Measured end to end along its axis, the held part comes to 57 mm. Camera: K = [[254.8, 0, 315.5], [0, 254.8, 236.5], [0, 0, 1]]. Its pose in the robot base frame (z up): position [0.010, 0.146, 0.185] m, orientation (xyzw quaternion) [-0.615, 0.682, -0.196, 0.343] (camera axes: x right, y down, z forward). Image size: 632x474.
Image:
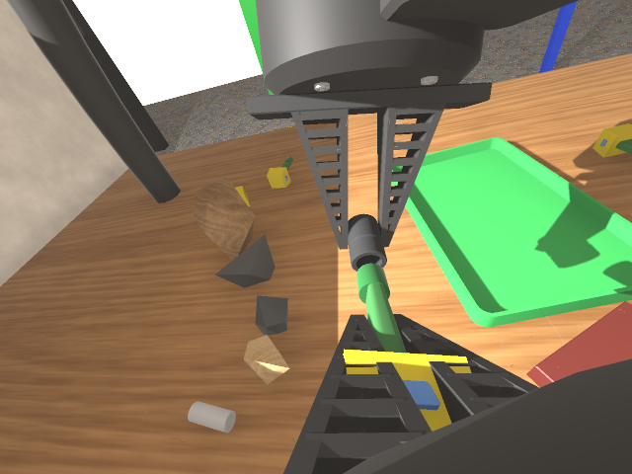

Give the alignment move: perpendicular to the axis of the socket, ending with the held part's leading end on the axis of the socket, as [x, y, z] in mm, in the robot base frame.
[0.1, -0.6, -9.5]

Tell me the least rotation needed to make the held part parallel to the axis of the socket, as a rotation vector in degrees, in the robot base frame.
[0, -16, 0]

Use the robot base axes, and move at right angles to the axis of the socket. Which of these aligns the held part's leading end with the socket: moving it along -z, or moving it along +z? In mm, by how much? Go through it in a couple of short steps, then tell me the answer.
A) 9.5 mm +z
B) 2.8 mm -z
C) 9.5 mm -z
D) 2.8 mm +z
Move right ≈ 0.3 mm, along [0.00, -1.00, 0.04]
Move farther from the camera ≈ 9.5 mm, along [0.01, -0.04, -1.00]
z: 0.3 × 0.04 + 9.5 × -1.0 = -9.5 mm
Answer: C

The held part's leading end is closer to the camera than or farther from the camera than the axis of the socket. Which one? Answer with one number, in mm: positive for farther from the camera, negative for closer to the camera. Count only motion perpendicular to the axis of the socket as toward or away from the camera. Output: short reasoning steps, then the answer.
Tip at (370, 274), socket at (369, 263)
Gap along the axis ≈ 12.1 mm
Pushed straight in, it lands at (365, 248)
Its miss has a component of 15.1 px closer to the camera
Scale that way ≈ 1.59 px/mm
Offset = 15.1 / 1.59 = 9.5 mm
Answer: -9.5

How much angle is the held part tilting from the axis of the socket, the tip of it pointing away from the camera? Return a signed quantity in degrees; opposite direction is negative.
16

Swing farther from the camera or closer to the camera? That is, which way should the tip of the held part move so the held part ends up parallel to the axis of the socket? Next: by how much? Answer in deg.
16° closer

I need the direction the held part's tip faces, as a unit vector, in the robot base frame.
[0.97, -0.01, -0.26]
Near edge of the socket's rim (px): (367, 255)
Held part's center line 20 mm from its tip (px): (379, 317)
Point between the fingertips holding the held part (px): (375, 321)
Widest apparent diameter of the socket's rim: 26 px
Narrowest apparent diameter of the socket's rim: 16 px
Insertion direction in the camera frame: [-0.01, -0.71, 0.70]
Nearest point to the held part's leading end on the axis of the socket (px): (374, 288)
